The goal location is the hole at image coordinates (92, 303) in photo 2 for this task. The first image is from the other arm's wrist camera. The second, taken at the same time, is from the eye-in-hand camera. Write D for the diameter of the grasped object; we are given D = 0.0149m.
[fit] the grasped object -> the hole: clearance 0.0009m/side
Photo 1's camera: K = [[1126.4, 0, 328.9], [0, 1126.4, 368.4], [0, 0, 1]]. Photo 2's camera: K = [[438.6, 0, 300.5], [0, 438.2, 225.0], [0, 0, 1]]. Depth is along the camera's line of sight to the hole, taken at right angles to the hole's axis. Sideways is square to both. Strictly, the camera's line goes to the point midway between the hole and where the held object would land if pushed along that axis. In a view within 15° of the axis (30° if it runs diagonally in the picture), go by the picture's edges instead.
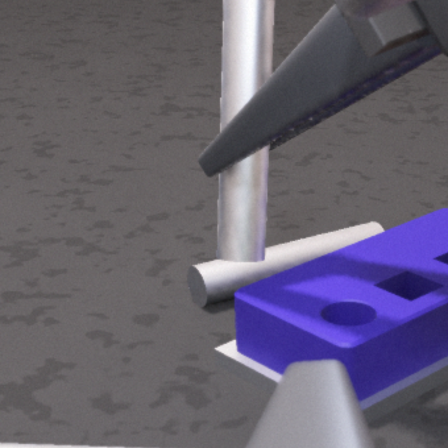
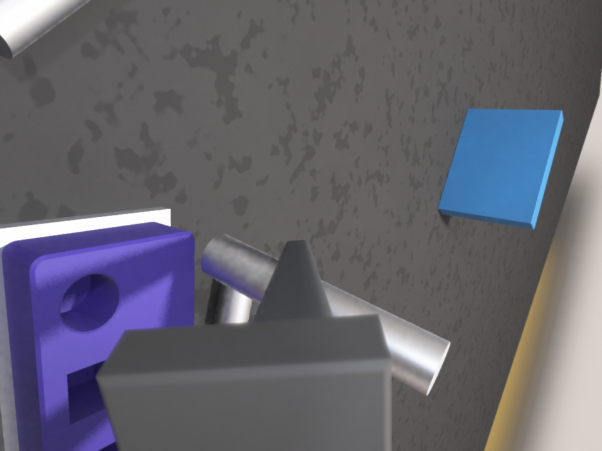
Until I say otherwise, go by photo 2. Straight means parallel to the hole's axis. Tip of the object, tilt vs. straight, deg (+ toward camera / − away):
13°

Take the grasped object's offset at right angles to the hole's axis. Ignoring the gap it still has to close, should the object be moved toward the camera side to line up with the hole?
Yes

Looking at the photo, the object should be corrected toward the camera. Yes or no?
Yes

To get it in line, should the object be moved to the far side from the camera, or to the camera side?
To the camera side, 27 mm.

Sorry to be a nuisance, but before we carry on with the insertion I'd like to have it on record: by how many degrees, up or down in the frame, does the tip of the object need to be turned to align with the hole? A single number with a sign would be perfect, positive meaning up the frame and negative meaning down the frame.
-6°

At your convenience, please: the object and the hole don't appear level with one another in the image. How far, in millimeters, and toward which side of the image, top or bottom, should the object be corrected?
Toward the bottom, 28 mm
